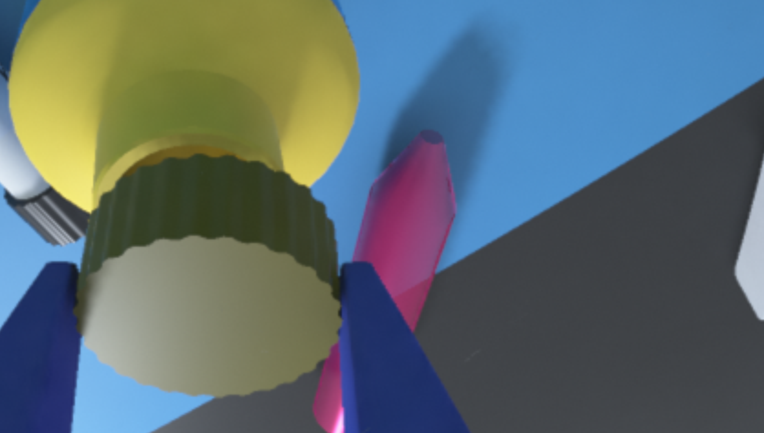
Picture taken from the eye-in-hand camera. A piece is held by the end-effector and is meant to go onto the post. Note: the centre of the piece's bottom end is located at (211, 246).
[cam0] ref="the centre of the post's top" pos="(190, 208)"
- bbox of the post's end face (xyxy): [95, 133, 284, 272]
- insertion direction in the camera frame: [-0.09, -0.72, 0.69]
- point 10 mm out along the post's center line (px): (193, 257)
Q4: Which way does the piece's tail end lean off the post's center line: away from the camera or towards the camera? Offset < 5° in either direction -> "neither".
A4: neither
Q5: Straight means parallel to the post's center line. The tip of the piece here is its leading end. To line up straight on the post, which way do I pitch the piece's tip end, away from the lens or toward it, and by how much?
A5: Away from the lens, 3°
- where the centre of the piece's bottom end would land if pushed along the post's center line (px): (207, 194)
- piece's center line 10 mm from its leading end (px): (208, 305)
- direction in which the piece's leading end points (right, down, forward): [0.00, -0.76, 0.65]
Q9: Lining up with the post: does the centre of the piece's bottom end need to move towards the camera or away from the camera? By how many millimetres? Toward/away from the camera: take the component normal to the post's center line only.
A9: away, 3 mm
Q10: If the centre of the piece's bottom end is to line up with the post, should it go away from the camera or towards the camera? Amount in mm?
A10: away, 3 mm
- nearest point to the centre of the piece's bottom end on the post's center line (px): (193, 260)
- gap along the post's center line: 11 mm
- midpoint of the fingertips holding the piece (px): (209, 281)
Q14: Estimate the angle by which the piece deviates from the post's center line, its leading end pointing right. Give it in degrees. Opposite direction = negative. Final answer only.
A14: 5
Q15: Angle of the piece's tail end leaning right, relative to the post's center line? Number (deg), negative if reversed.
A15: -5
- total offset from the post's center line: 4 mm
